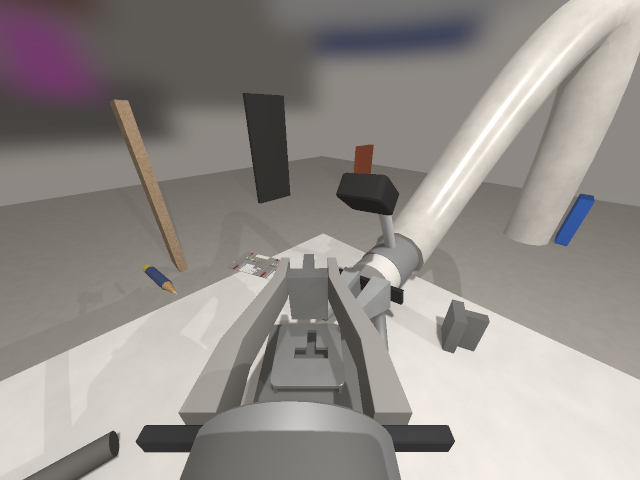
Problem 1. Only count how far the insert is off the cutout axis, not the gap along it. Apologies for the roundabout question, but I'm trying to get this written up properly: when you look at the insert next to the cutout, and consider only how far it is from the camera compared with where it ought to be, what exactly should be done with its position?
Move it closer to the camera
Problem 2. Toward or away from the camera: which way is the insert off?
Away from the camera
